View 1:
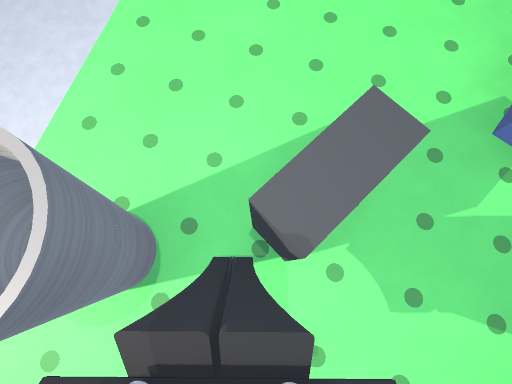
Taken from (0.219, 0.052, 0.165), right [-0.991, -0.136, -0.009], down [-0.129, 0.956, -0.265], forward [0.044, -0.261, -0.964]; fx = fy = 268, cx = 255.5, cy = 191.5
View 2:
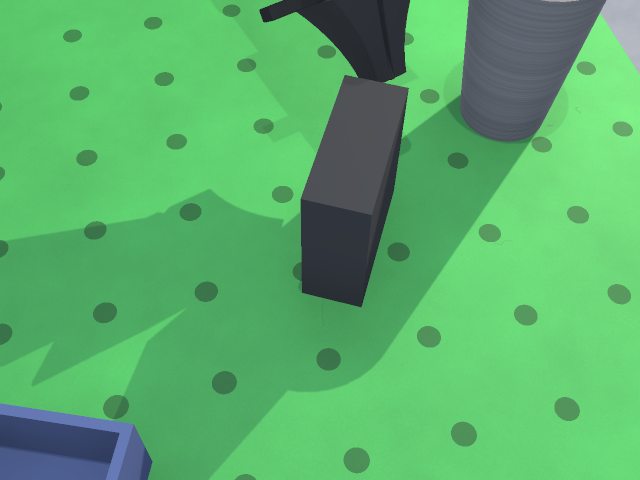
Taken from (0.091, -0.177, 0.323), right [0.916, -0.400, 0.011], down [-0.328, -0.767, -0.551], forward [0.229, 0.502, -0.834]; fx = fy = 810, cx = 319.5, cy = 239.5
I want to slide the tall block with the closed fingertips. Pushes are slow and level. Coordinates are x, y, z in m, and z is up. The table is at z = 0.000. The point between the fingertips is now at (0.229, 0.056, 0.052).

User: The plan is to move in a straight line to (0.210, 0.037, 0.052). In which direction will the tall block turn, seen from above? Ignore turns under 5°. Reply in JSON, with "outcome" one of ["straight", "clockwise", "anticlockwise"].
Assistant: {"outcome": "straight"}

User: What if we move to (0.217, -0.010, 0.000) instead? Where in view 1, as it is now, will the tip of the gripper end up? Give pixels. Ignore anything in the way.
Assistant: (274, 168)

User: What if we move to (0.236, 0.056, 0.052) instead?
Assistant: (214, 269)

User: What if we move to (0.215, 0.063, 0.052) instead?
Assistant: (263, 295)

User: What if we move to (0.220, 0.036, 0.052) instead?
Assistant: (260, 226)
